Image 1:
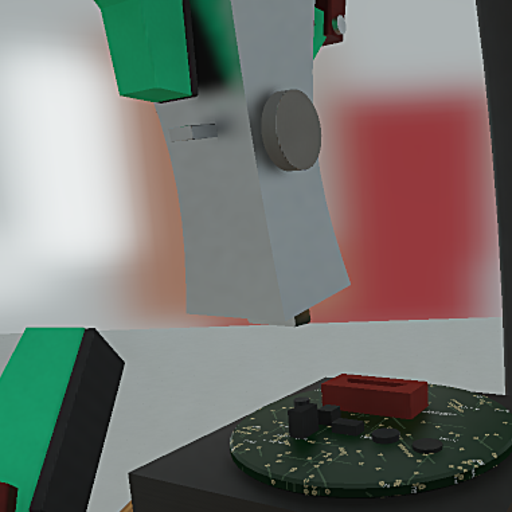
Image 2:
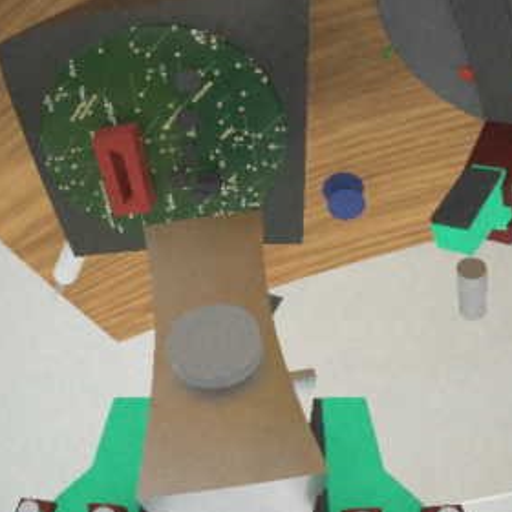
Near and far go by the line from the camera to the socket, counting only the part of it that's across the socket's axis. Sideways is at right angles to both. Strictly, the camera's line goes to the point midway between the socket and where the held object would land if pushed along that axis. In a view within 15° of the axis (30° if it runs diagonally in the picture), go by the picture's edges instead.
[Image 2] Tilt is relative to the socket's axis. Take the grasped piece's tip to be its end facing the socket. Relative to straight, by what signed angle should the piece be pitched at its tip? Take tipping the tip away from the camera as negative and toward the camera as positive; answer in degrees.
+5.0°
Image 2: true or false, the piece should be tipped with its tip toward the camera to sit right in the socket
true
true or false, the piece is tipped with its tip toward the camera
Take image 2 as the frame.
false
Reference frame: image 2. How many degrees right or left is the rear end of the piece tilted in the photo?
8.1° right.
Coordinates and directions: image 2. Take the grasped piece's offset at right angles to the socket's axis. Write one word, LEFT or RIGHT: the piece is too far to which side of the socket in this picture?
RIGHT
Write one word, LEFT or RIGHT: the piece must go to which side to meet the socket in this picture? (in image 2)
LEFT
